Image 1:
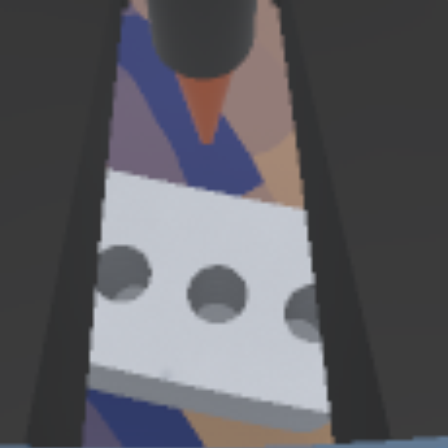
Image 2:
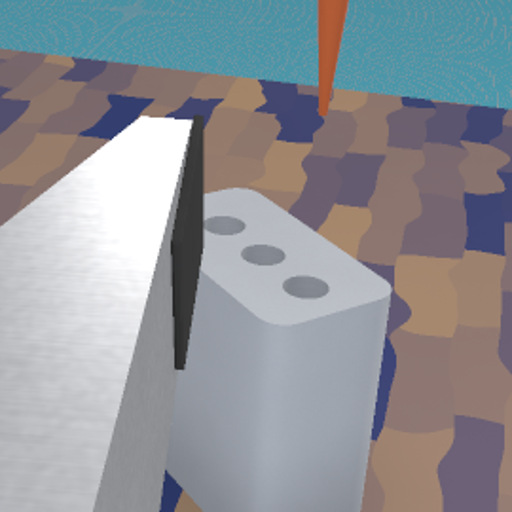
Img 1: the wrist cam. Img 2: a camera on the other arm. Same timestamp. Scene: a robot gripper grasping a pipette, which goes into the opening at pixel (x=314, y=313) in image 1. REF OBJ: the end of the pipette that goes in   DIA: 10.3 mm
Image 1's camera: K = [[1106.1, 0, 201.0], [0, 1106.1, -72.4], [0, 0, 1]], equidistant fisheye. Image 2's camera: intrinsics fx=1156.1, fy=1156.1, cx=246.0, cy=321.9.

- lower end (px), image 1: [206, 139]
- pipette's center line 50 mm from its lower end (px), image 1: [202, 14]
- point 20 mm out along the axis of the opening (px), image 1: [325, 294]
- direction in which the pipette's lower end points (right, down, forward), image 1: [0.02, 0.48, 0.87]
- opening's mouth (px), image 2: [305, 287]
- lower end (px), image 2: [323, 114]
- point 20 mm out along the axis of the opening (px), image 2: [313, 211]
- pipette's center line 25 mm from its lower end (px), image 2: [331, 14]
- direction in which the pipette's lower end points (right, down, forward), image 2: [-0.05, 0.86, 0.51]
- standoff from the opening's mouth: 32 mm
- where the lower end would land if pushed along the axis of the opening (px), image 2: [312, 229]
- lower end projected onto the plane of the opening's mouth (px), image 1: [207, 190]
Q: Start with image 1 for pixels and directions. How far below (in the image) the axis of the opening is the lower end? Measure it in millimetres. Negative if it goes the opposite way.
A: -24
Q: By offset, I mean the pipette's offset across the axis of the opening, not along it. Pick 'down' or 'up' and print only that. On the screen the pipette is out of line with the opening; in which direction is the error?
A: up
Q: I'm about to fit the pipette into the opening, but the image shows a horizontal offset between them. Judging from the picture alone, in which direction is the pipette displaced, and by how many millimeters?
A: Left, 20 mm.
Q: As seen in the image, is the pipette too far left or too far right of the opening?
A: Too far left
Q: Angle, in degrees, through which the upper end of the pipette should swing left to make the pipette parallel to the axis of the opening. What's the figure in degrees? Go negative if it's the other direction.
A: -1
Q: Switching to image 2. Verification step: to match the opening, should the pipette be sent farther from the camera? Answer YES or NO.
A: NO
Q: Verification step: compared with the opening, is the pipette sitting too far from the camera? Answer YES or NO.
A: YES
